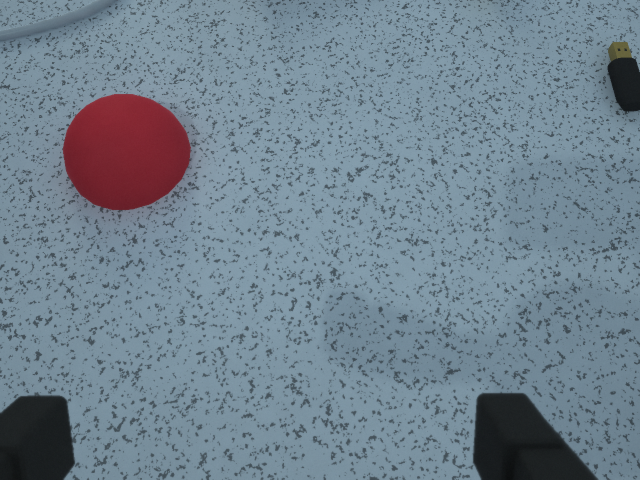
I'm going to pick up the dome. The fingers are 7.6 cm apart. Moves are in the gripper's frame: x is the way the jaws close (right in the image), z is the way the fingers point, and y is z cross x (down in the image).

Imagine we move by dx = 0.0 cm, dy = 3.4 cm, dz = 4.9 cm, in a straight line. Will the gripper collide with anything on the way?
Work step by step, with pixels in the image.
Path of the gripper's tip: [272, 430] to [292, 437]
Height above the table: 12.0 cm to 6.0 cm
Nothing is in the way.
Answer: No.

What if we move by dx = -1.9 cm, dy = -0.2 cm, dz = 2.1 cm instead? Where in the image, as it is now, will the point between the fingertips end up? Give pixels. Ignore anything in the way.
[196, 369]

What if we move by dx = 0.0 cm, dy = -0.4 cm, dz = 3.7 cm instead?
[286, 334]

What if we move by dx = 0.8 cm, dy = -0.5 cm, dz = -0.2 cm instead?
[315, 410]

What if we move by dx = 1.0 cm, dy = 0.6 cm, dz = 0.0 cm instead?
[324, 455]
